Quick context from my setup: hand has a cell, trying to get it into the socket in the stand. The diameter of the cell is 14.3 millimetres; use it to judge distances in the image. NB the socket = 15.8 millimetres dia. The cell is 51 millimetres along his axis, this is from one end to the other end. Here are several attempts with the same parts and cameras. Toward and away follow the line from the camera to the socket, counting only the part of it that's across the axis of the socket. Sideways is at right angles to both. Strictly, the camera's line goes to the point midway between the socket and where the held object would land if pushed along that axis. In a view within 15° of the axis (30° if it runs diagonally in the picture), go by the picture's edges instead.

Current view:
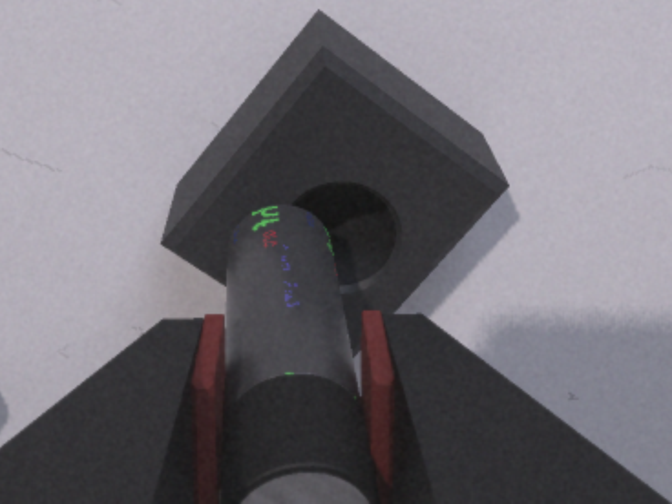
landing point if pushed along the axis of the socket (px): (279, 247)

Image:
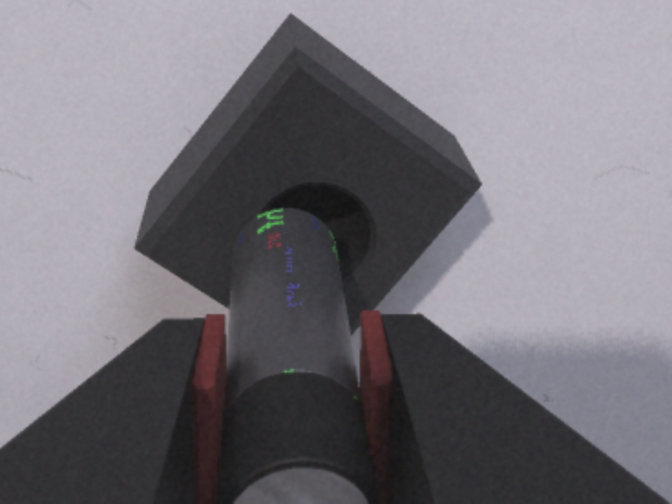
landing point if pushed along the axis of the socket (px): (284, 250)

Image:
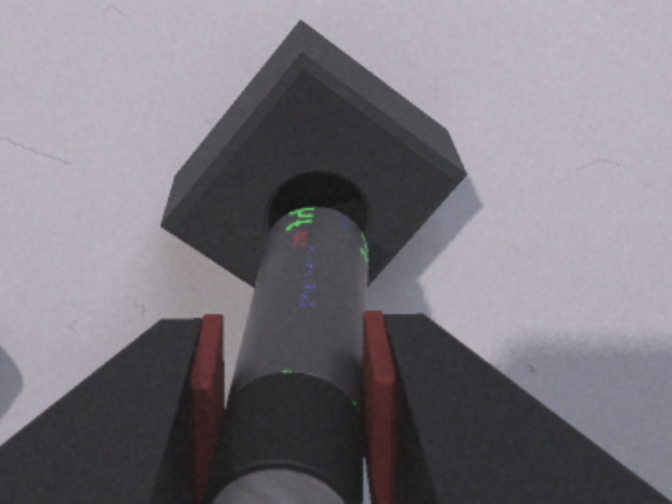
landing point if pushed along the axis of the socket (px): (313, 196)

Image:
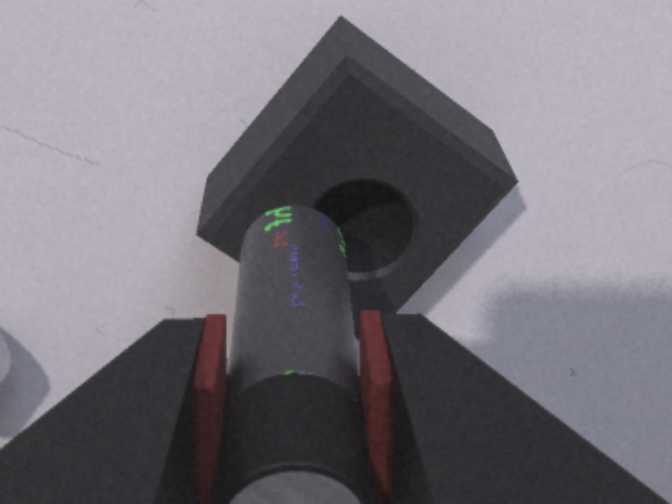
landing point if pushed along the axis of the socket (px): (293, 213)

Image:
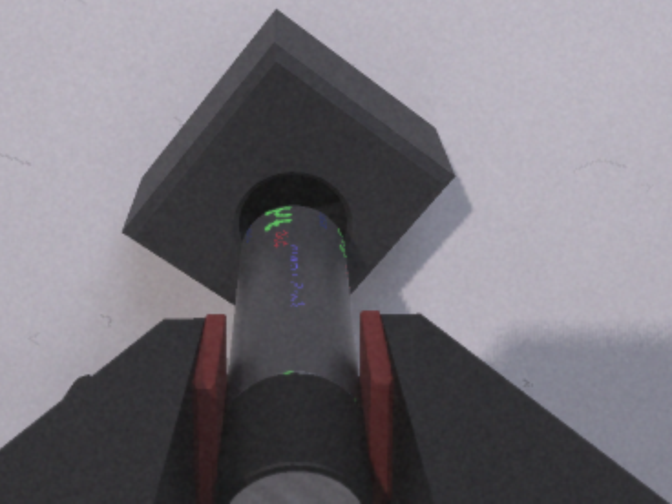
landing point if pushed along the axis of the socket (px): (293, 227)

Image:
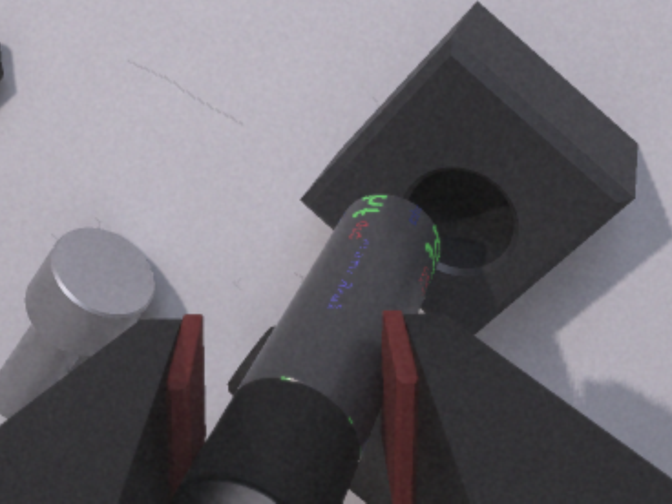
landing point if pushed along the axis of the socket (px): (408, 206)

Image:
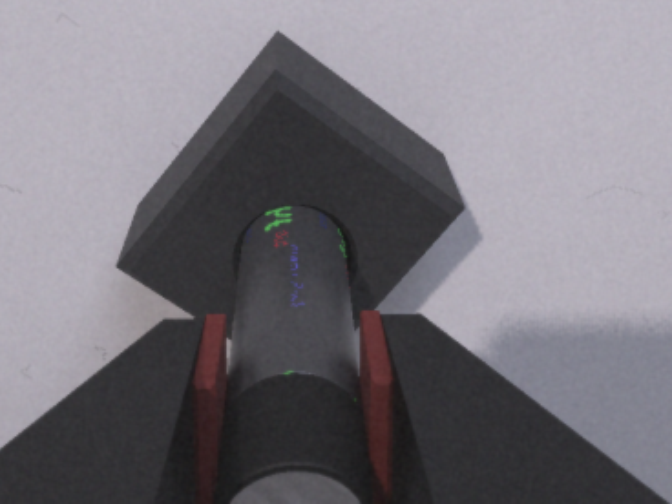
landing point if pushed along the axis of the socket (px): (293, 250)

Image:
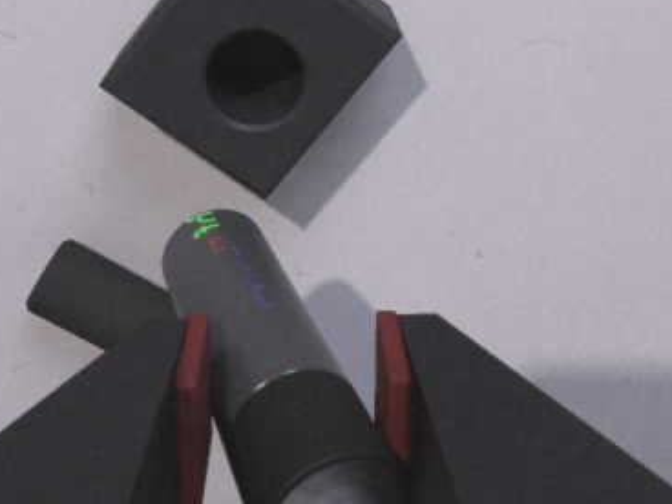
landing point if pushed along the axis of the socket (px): (227, 173)
